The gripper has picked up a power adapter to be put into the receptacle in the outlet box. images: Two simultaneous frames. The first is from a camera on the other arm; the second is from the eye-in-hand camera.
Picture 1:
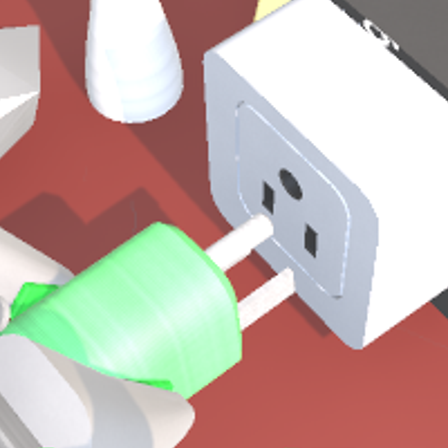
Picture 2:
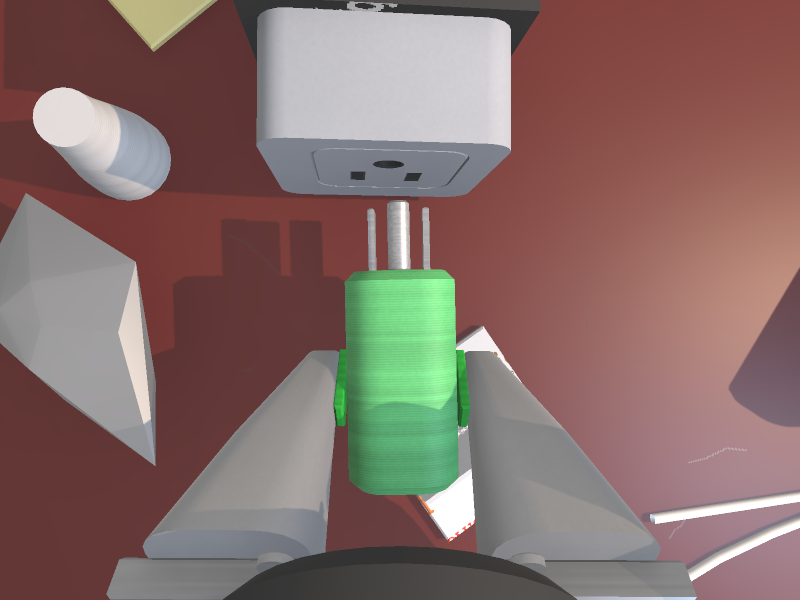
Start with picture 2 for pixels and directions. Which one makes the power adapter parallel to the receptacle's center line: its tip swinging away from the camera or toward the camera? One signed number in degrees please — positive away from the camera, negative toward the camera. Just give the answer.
1
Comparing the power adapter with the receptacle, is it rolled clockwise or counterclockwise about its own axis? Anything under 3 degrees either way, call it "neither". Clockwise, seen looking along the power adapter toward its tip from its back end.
counterclockwise
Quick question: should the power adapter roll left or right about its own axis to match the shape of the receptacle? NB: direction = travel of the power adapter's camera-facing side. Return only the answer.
right
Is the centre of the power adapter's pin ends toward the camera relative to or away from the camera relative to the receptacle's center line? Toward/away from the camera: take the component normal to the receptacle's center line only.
away
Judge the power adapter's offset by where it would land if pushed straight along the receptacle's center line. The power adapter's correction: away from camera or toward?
Toward the camera.
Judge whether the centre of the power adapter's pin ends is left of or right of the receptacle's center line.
right
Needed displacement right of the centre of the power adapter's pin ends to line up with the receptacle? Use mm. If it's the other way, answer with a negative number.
-2.6
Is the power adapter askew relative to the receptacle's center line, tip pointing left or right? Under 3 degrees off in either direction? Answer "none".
none
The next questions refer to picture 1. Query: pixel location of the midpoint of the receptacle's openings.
(289, 203)
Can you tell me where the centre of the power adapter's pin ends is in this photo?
(268, 242)
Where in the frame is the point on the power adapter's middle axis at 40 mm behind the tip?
(96, 364)
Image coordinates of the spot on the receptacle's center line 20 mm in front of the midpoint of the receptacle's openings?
(204, 260)
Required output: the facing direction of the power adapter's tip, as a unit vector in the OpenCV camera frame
[0.79, -0.56, 0.25]
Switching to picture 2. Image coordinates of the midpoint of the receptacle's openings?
(386, 171)
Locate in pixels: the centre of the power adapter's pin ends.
(398, 206)
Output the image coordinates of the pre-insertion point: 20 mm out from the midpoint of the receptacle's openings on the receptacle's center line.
(386, 261)
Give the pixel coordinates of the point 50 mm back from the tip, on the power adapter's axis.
(402, 425)
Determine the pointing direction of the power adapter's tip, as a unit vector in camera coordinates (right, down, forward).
[-0.02, -1.00, 0.00]
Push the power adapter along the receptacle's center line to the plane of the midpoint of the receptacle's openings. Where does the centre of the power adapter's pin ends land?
(398, 174)
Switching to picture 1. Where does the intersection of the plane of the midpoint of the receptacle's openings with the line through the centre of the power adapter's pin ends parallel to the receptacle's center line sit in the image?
(299, 222)
